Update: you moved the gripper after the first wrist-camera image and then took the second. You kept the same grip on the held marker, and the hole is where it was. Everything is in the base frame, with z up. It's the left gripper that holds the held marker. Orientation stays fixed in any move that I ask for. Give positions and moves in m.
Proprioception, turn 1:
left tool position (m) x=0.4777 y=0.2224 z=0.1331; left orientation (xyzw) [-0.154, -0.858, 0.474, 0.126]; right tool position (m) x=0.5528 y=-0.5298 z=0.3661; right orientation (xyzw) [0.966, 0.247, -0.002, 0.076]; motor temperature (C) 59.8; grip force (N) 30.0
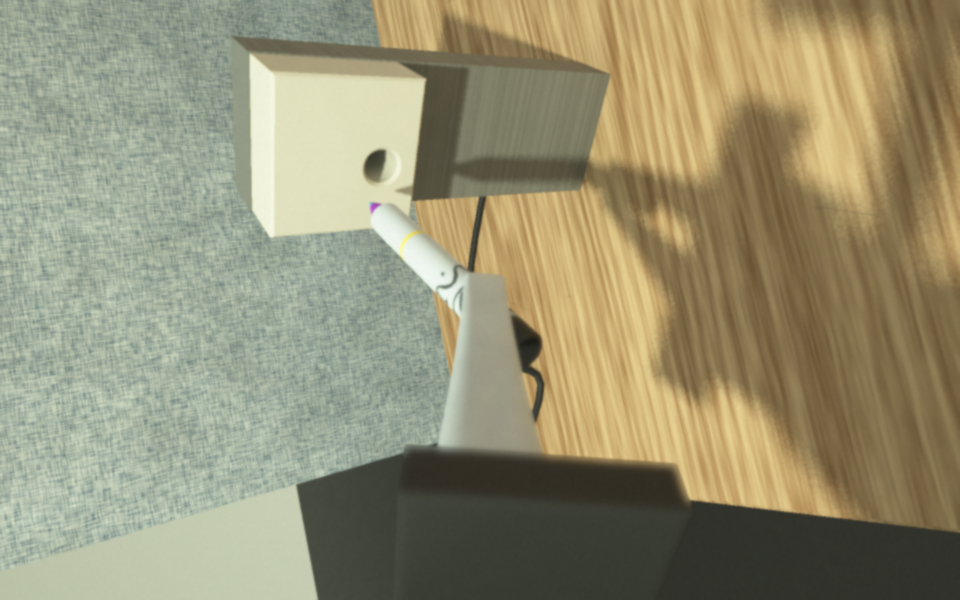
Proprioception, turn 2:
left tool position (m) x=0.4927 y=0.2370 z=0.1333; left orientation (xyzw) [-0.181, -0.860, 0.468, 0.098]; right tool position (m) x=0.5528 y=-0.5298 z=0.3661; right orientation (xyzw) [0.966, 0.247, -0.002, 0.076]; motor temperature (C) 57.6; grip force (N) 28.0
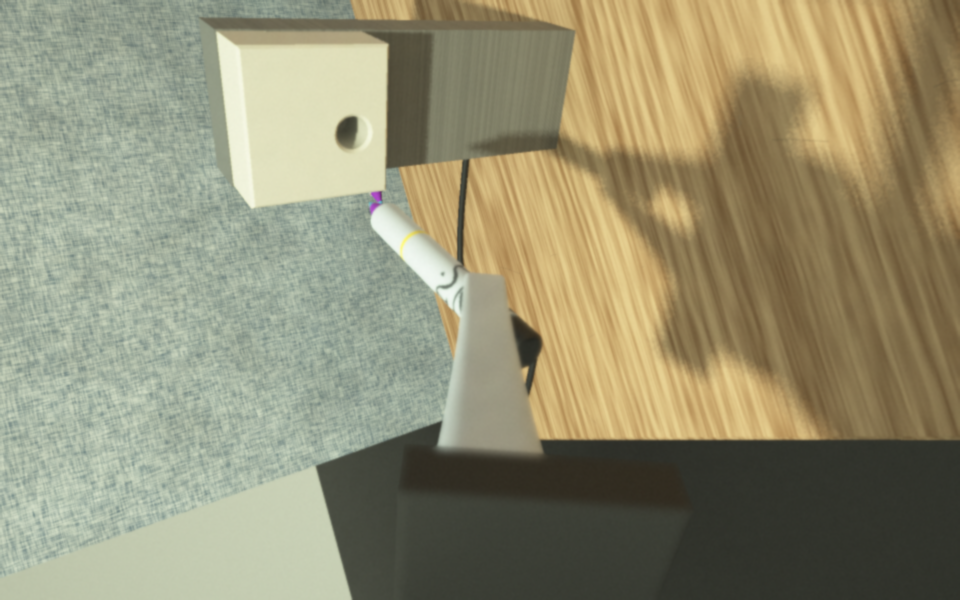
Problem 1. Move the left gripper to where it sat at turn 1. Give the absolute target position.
x=0.4777 y=0.2224 z=0.1331
